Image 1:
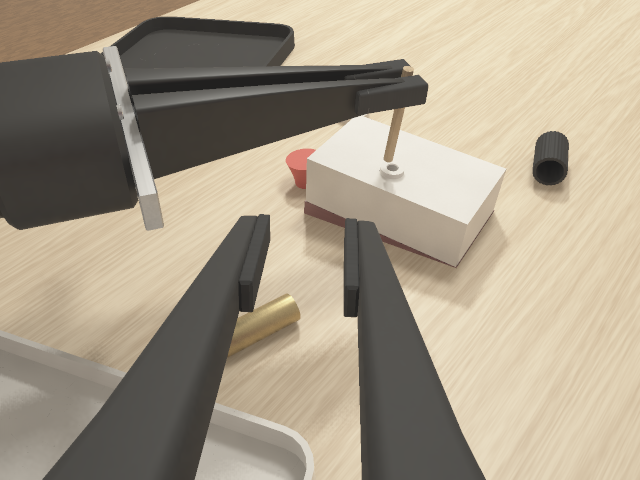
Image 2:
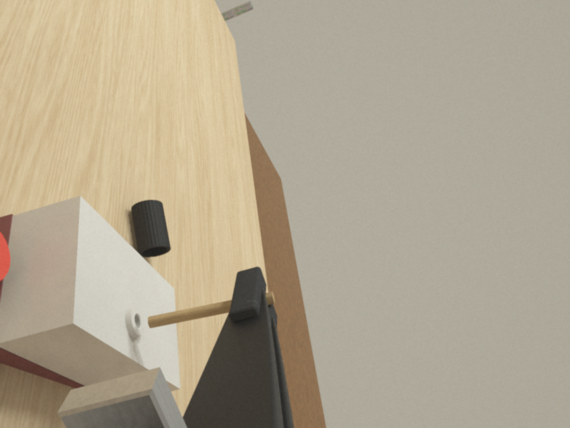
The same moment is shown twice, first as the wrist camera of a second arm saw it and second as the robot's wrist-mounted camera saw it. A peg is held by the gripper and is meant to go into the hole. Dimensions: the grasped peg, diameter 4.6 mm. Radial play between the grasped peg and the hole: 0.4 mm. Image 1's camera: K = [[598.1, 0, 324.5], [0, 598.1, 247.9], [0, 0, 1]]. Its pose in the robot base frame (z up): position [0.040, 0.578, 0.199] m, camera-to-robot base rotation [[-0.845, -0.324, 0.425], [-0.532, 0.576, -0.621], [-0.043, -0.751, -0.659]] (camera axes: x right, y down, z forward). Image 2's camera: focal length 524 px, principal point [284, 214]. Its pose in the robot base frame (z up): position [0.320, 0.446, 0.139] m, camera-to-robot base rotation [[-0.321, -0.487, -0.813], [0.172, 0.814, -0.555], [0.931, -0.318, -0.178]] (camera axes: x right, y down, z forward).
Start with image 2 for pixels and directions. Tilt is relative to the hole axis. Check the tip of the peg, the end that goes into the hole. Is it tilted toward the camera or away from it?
Toward the camera
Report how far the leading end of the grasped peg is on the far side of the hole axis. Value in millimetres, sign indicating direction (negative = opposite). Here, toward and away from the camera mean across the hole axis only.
-3
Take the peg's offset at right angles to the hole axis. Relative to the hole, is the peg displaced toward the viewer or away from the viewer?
Toward the viewer
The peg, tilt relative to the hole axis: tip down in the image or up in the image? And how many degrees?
3° up
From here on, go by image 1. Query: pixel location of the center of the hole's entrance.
[392, 167]
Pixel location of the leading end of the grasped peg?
[388, 159]
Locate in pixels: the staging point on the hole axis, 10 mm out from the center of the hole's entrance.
[394, 150]
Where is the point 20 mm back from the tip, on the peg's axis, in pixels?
[395, 125]
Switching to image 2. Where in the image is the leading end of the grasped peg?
[149, 322]
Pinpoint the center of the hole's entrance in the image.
[138, 321]
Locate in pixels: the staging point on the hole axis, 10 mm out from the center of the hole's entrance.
[161, 314]
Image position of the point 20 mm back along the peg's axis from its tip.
[199, 312]
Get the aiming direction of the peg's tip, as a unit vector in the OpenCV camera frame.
[-0.98, 0.20, 0.04]
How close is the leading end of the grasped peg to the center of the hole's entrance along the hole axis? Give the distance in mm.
6 mm
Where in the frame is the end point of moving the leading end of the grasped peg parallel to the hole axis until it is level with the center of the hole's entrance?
[136, 326]
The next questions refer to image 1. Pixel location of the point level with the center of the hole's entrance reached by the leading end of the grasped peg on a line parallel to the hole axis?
[386, 168]
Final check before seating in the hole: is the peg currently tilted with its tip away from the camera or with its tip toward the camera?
It is tilted with its tip 3° away from the camera.
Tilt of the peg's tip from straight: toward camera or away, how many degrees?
Away, 3°
